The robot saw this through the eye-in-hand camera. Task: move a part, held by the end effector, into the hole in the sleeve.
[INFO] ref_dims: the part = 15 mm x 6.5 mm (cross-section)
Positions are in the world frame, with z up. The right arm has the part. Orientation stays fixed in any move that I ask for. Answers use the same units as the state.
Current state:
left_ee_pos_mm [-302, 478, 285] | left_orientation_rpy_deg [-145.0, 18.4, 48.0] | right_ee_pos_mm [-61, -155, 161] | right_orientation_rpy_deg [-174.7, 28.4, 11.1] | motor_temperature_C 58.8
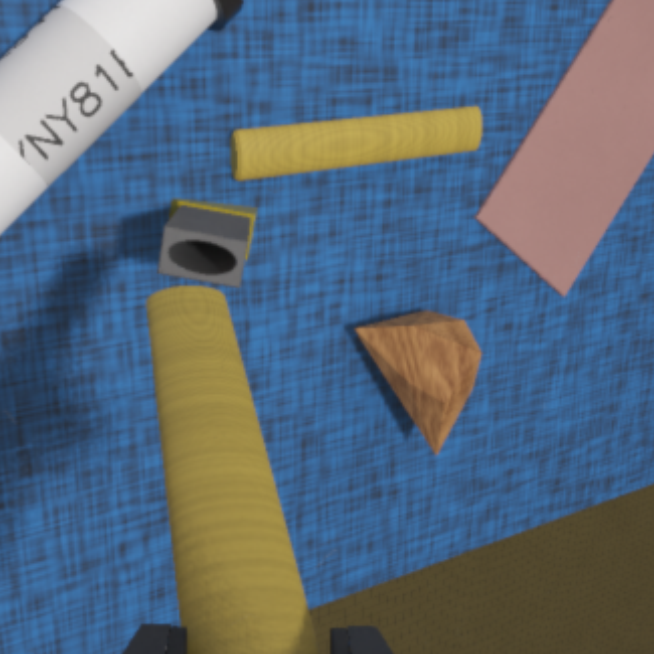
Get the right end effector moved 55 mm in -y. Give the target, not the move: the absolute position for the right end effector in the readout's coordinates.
[-61, -210, 161]
